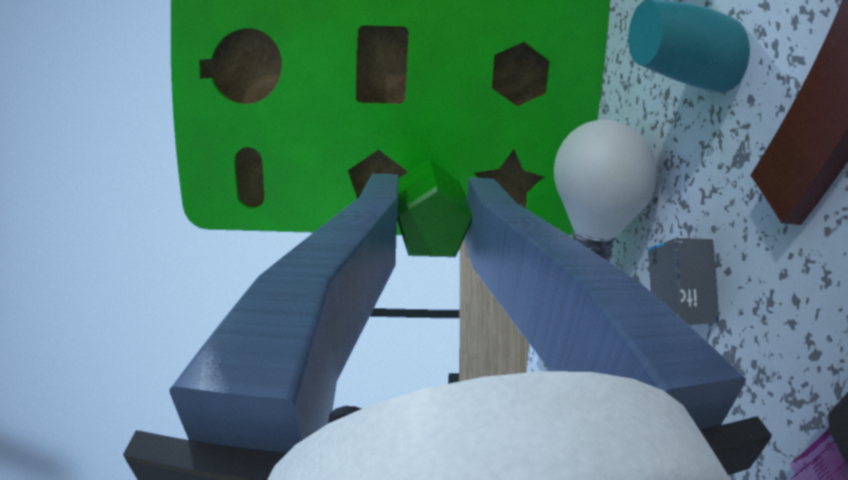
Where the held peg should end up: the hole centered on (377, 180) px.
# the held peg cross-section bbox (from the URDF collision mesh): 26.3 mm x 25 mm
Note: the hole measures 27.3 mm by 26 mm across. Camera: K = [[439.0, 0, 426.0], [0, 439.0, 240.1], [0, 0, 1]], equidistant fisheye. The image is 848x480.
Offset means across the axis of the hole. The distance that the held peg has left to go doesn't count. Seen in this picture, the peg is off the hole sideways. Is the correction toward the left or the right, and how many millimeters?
Toward the left, 21 mm

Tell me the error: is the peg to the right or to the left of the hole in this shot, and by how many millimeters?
To the right, 21 millimeters

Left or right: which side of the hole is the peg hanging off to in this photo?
right
